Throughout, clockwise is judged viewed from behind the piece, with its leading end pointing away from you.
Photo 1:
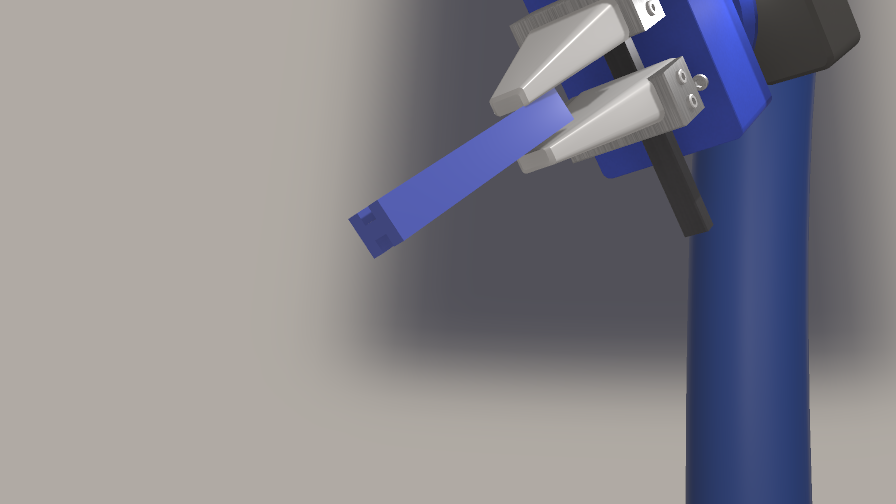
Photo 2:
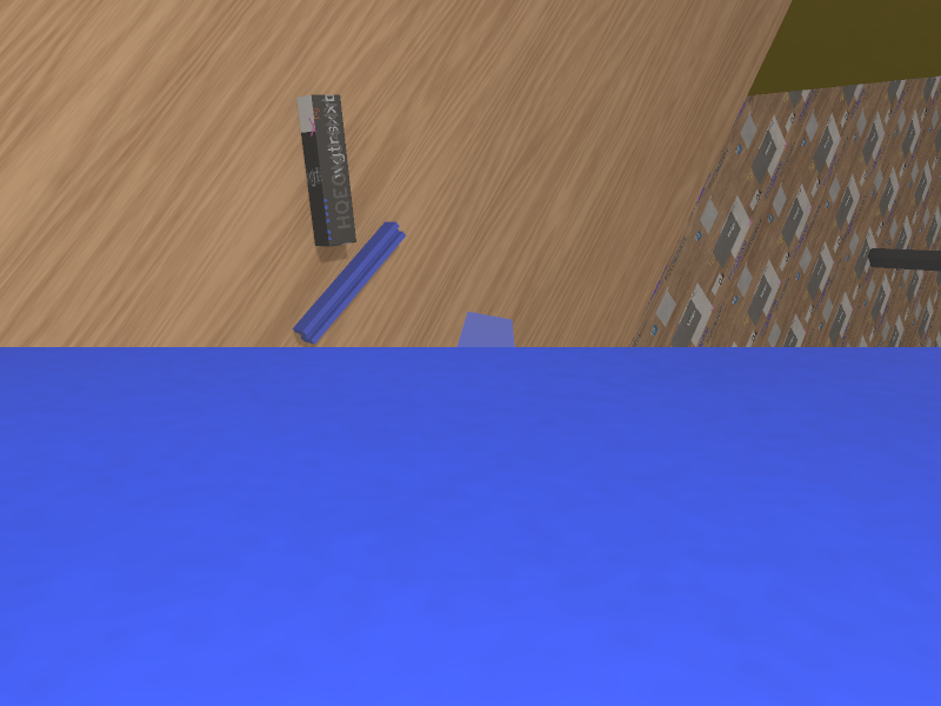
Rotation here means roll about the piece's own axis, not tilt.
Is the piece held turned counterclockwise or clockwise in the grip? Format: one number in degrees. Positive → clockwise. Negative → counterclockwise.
+10
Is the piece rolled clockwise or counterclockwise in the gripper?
clockwise
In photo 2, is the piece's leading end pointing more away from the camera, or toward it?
away
